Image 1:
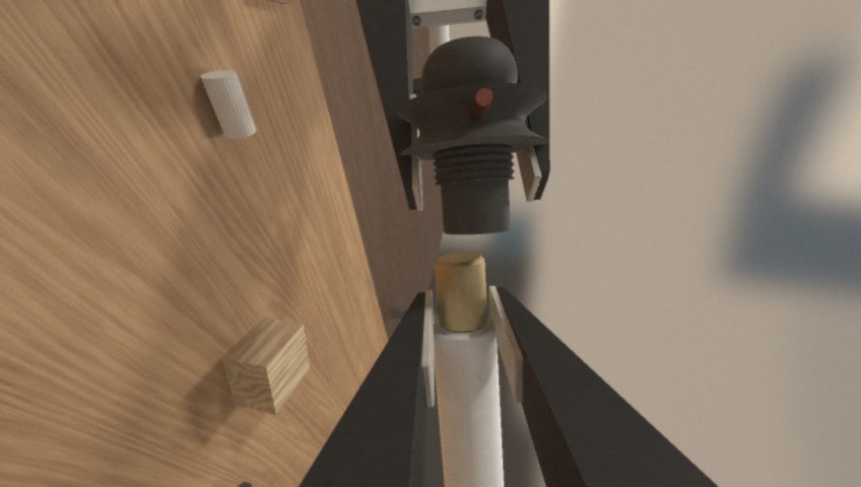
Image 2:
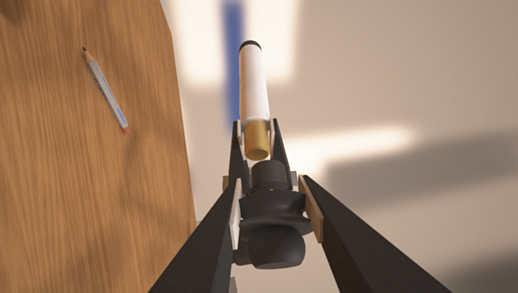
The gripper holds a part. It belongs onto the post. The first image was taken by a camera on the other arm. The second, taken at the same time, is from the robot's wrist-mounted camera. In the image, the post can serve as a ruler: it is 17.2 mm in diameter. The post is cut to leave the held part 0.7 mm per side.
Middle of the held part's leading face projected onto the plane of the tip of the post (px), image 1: [478, 257]
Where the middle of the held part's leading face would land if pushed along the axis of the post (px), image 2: [266, 156]
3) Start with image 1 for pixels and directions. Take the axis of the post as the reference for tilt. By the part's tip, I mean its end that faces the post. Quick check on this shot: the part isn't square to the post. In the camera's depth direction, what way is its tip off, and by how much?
Toward the camera, 2°
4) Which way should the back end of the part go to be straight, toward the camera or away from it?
Toward the camera, by 2°.
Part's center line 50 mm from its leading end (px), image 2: [276, 253]
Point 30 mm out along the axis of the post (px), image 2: [260, 198]
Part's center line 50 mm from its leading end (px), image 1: [467, 72]
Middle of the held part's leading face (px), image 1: [476, 231]
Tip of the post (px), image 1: [458, 257]
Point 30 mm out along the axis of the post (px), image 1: [453, 168]
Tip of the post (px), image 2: [257, 155]
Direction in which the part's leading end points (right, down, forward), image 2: [-0.06, -0.79, 0.61]
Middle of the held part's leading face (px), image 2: [267, 168]
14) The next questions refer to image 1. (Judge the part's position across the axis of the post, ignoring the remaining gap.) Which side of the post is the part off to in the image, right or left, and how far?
Right, 6 mm
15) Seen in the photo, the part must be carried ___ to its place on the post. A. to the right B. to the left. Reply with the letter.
B
